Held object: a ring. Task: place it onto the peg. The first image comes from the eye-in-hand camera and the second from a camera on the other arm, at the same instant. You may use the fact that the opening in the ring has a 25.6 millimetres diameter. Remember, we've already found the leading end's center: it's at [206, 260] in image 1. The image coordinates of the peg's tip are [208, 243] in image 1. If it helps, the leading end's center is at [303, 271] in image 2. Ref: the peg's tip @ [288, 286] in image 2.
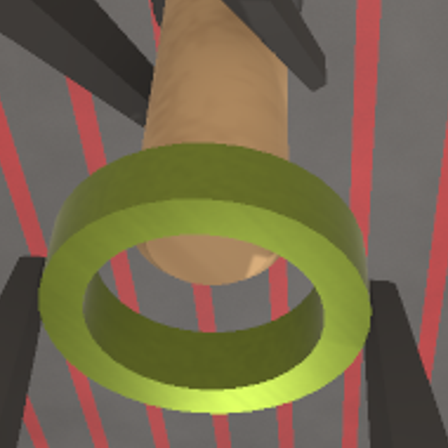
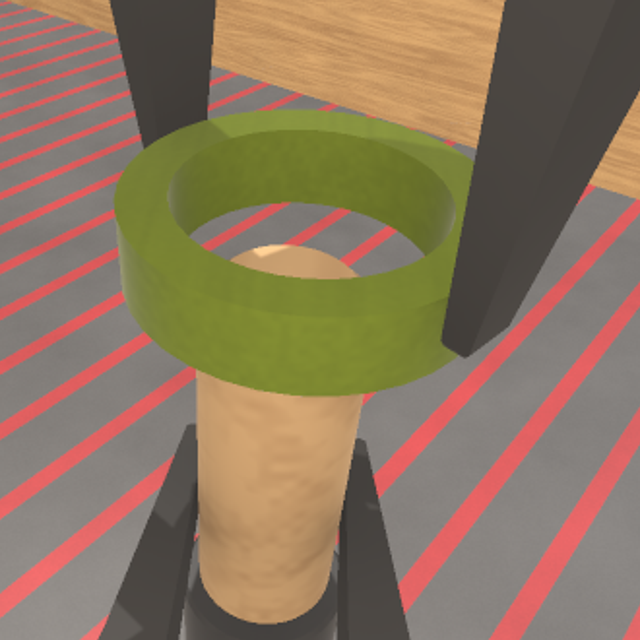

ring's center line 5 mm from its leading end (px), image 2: [307, 227]
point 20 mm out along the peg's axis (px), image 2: [305, 82]
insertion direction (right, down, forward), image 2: [-0.02, 0.73, 0.68]
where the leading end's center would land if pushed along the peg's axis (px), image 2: [302, 278]
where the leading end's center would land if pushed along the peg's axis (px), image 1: [206, 255]
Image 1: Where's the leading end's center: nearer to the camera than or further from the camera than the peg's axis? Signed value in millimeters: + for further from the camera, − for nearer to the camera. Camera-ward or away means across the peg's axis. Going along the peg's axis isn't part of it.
+2
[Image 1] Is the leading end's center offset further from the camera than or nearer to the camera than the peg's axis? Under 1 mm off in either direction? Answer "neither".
further
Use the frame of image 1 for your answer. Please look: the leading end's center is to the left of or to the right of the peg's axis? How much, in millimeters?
0 mm
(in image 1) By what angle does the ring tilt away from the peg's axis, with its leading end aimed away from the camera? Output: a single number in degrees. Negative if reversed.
-0.2
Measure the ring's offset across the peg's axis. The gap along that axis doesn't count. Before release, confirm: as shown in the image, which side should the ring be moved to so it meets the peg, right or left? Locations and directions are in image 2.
Left
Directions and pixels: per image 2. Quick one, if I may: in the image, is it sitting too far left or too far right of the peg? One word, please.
right
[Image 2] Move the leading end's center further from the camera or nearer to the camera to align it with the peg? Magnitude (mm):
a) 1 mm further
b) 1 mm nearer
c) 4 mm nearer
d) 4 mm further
b
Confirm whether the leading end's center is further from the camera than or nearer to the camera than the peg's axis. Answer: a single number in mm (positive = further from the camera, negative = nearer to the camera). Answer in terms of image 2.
+1
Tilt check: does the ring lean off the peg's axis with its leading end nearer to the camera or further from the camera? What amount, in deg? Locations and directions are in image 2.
nearer, 0.3°
